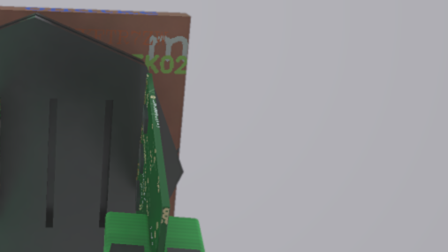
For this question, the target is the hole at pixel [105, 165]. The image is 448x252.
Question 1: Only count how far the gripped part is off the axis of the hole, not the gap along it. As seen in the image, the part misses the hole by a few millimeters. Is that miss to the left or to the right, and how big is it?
To the right, 14.8 mm

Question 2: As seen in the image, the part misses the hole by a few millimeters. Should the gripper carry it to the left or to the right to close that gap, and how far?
To the left, 14.8 mm

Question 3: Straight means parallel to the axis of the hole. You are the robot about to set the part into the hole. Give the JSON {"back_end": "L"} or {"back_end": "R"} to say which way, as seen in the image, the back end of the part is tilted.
{"back_end": "L"}

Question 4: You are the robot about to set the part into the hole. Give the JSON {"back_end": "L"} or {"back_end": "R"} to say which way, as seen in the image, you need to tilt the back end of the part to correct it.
{"back_end": "R"}

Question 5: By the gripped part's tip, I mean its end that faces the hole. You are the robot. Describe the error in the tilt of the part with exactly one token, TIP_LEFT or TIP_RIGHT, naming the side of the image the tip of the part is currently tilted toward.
TIP_RIGHT

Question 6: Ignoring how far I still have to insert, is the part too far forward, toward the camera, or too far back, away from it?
It's too far forward.

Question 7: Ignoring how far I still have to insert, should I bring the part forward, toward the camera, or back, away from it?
I should bring it back.

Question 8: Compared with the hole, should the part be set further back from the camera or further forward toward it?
Further back

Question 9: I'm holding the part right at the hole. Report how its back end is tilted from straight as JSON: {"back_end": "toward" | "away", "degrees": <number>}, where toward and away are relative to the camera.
{"back_end": "away", "degrees": 8}

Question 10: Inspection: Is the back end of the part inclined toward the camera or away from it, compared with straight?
The back end is inclined 8° away from the camera.
